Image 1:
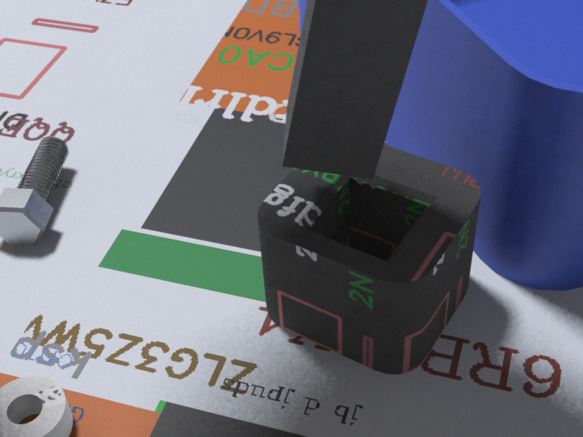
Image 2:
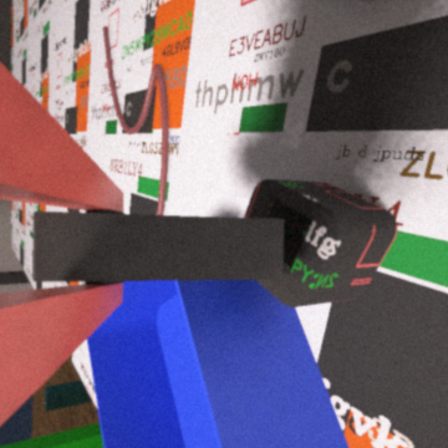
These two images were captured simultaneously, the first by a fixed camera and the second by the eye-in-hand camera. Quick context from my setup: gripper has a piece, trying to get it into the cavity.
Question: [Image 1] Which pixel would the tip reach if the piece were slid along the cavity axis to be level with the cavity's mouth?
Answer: (329, 194)
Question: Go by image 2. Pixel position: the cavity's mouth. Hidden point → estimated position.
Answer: (278, 232)
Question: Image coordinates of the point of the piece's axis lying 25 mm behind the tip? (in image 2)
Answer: (207, 248)
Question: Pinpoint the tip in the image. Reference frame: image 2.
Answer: (267, 249)
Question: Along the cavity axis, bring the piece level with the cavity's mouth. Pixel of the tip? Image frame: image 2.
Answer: (297, 247)
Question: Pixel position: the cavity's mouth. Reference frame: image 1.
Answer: (367, 211)
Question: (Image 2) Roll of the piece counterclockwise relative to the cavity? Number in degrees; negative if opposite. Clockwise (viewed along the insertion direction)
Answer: 29
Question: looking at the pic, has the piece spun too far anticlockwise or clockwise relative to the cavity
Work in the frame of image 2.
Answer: anticlockwise
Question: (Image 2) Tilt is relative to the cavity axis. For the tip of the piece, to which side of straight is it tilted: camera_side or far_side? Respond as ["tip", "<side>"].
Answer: ["tip", "camera_side"]
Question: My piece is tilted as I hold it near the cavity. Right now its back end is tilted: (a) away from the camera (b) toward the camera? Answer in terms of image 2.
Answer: a
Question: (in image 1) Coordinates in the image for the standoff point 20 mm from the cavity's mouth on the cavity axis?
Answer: (368, 149)
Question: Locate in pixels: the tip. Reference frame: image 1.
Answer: (328, 144)
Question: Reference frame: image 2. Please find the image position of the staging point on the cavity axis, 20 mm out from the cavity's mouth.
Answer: (242, 233)
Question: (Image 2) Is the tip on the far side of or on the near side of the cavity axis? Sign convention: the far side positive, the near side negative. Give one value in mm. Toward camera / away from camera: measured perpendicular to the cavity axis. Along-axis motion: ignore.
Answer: -10
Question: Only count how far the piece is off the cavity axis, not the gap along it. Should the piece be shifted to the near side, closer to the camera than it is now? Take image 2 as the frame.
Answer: No
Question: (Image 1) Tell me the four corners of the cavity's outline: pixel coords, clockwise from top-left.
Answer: (349, 171), (427, 199), (386, 255), (305, 223)
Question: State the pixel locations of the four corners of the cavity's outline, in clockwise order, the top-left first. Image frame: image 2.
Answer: (270, 198), (309, 220), (287, 269), (253, 243)
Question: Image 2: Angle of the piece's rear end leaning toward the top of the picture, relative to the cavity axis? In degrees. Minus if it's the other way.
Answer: 2
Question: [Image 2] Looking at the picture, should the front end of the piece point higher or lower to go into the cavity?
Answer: higher
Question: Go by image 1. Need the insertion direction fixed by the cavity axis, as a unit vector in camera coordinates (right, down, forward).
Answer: [0.05, 0.72, 0.69]
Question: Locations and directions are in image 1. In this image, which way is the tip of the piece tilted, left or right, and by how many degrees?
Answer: Left, 11 degrees
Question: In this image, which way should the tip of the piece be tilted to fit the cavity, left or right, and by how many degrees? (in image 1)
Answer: Right, 11 degrees
